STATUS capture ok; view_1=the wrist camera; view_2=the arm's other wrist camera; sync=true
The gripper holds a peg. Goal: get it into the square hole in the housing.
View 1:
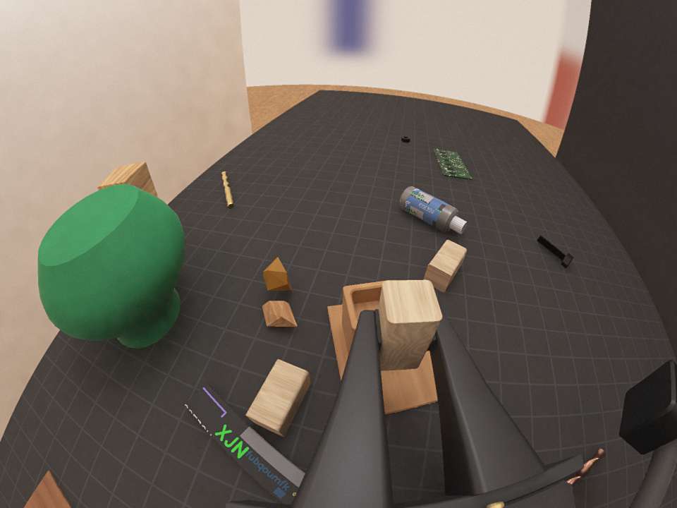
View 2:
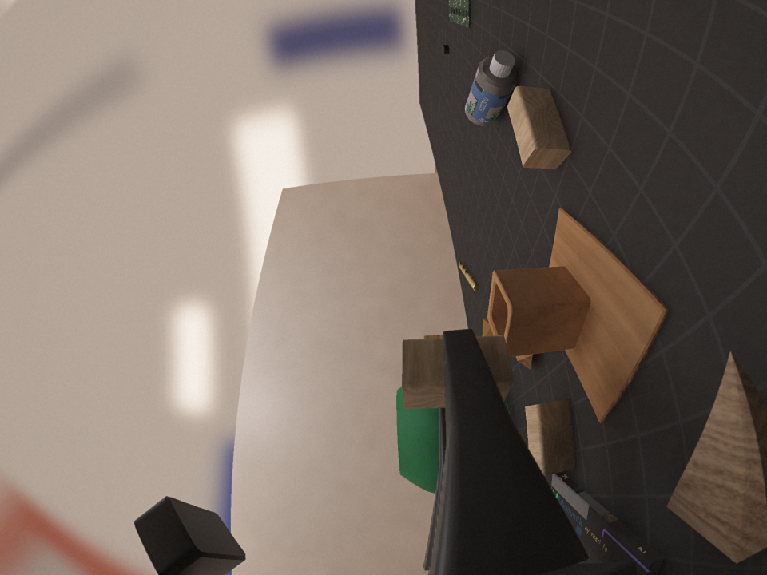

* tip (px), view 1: (395, 351)
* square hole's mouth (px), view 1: (373, 302)
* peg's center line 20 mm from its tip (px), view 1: (403, 325)
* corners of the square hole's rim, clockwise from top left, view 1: (350, 290), (387, 285), (398, 315), (358, 322)
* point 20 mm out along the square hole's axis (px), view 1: (377, 277)
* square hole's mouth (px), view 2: (497, 313)
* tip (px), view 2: (503, 370)
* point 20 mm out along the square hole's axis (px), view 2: (453, 317)
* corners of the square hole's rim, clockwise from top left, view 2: (494, 280), (508, 309), (500, 347), (489, 316)
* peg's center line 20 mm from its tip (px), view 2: (448, 373)
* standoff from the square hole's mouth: 6.7 mm
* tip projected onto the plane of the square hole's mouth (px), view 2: (520, 368)
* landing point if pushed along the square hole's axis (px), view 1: (393, 357)
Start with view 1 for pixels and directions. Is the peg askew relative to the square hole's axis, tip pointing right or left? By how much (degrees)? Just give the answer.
1° right
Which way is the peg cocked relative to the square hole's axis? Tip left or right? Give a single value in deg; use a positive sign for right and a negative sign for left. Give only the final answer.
1
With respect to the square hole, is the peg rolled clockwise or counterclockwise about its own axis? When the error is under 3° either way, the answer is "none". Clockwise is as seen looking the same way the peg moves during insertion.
clockwise
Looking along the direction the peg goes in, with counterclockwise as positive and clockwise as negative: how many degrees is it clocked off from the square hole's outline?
-9°
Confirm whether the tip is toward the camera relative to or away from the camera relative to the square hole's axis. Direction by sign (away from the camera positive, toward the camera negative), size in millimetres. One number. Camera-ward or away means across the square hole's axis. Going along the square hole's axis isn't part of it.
-28.8
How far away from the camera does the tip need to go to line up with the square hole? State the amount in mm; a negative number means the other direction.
28.8
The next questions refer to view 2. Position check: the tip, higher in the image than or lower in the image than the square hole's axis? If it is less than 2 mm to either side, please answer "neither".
lower
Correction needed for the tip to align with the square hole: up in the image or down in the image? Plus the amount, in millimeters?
22.4 mm up
